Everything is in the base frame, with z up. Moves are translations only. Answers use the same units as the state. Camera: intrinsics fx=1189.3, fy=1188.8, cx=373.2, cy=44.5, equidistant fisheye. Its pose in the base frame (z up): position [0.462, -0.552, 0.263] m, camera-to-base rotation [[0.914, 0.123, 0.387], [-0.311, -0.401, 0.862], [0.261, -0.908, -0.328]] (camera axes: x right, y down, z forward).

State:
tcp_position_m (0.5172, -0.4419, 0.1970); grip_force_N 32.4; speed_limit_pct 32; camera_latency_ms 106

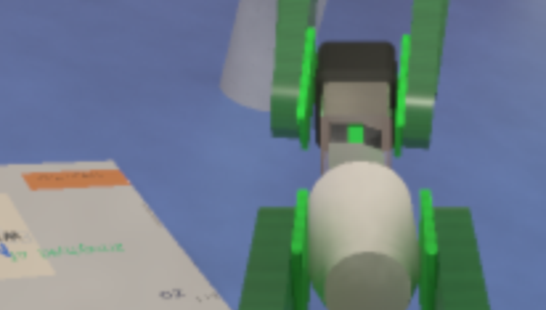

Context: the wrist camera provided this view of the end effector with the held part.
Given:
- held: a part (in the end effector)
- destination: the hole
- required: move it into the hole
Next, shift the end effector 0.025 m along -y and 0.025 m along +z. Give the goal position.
(0.5172, -0.4669, 0.2220)
